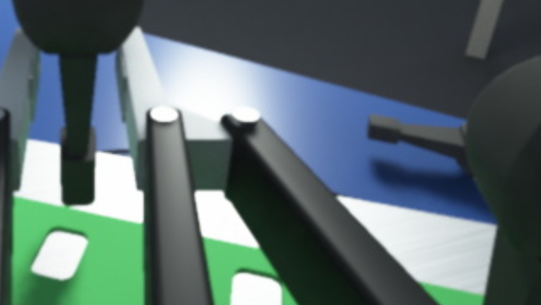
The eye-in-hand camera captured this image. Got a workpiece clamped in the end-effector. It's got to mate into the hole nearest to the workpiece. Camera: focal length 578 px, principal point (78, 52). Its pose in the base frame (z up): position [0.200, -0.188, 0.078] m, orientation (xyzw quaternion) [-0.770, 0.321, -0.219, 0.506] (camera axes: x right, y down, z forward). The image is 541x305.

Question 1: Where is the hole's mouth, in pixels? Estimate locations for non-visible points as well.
(60, 250)

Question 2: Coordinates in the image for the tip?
(78, 187)

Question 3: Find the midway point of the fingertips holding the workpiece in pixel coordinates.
(78, 48)

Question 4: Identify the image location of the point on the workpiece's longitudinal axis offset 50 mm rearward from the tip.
(78, 31)

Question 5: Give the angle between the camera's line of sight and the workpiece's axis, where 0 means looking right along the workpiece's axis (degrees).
52°

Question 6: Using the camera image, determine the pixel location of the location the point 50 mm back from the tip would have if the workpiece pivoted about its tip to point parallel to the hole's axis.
(80, 28)

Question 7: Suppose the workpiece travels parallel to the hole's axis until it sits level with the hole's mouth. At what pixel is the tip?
(77, 214)

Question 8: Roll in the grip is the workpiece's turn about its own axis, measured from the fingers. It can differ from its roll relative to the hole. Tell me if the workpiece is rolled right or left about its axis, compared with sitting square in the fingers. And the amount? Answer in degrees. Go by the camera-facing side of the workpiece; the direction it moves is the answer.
0°

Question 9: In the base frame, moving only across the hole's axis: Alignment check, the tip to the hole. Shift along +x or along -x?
-x

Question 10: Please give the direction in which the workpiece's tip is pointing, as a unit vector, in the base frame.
[0.03, 0.02, -1.00]

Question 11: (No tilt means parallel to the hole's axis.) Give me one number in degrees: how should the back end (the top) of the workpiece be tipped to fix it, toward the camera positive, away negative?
-2°

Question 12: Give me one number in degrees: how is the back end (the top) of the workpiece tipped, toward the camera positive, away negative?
+2°

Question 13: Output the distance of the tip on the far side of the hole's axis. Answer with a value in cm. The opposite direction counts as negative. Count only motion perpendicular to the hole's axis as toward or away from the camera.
+1.55

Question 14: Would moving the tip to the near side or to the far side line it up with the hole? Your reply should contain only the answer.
near side

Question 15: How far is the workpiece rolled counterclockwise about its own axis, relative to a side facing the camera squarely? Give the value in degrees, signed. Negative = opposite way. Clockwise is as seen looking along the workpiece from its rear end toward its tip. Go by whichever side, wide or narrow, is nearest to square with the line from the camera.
0

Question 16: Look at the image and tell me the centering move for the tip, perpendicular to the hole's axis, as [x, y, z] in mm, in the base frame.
[-14.5, -7.4, 0.0]

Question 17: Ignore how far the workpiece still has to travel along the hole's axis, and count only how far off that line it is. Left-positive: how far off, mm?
-5.0 mm

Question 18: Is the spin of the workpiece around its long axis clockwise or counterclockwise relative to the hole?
counterclockwise

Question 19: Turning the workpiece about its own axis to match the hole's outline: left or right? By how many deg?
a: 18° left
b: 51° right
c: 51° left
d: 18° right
a
